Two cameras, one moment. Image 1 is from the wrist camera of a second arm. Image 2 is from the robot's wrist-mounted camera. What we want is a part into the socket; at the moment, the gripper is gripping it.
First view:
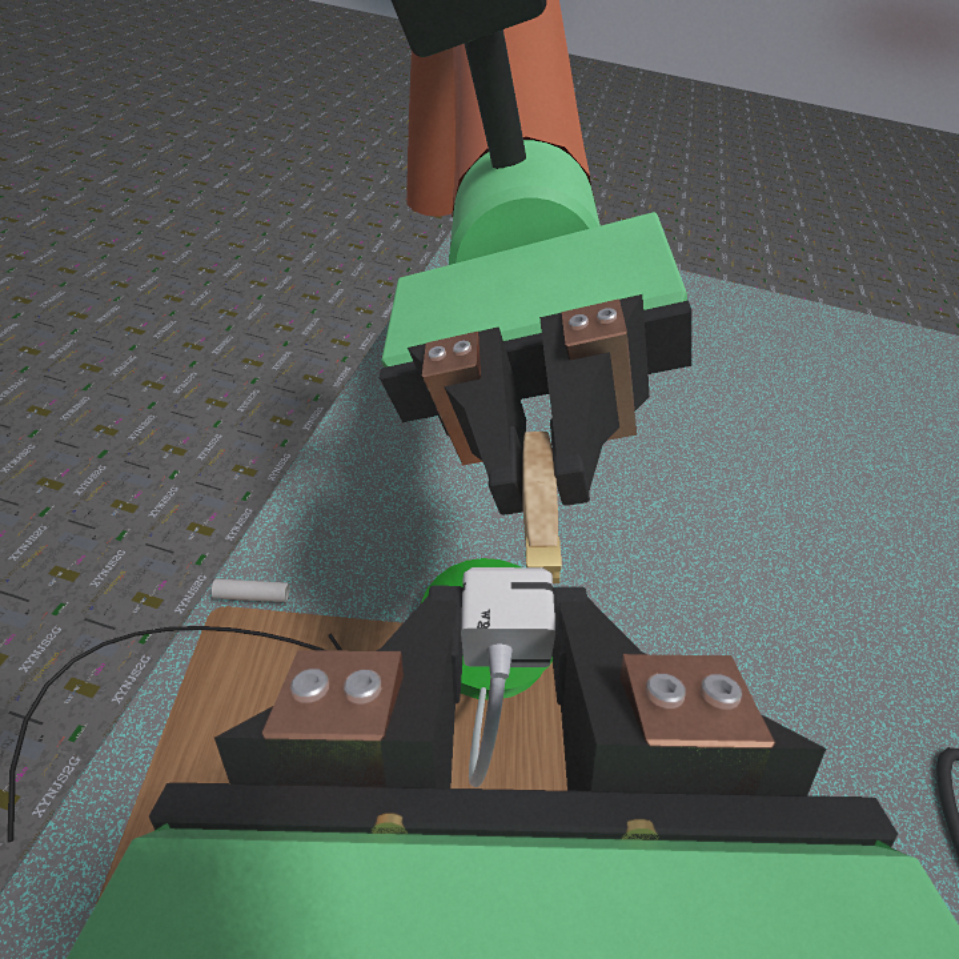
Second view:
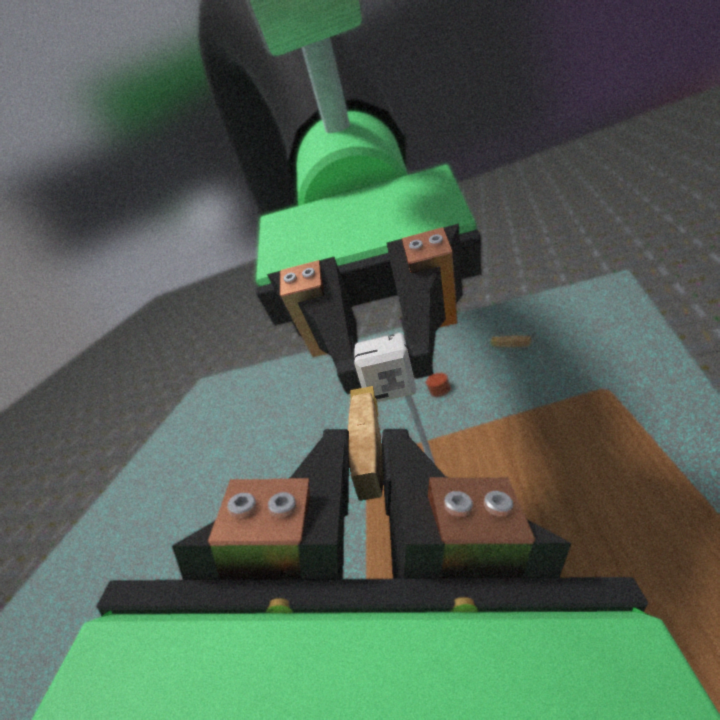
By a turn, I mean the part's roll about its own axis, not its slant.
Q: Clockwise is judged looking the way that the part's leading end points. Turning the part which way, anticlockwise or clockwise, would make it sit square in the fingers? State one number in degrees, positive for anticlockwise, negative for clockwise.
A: -12.8
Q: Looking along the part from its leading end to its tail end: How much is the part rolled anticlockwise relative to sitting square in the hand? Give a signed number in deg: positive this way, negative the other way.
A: -12.8
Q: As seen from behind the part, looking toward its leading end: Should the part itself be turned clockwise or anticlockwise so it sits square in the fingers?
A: Clockwise
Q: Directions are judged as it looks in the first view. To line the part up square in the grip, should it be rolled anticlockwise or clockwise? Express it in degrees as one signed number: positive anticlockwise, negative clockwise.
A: 12.8
